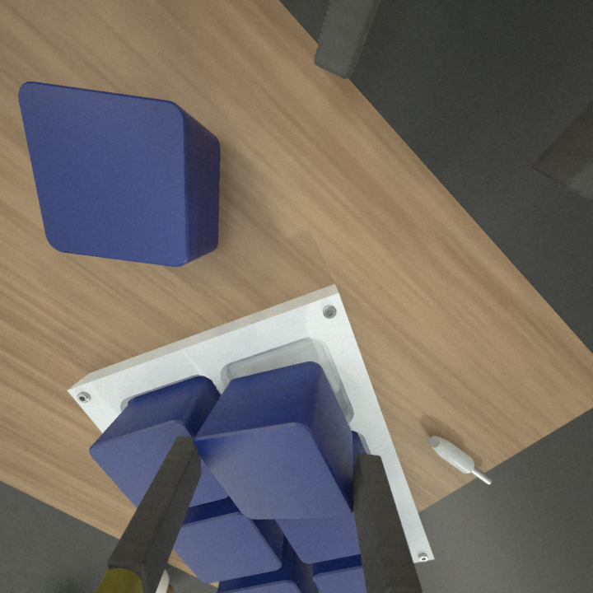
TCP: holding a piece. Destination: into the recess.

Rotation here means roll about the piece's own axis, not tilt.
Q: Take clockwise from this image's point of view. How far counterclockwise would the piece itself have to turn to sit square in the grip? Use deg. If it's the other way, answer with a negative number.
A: -29.0
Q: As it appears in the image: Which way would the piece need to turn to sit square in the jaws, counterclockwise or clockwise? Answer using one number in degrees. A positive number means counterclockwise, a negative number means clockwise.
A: -29.0
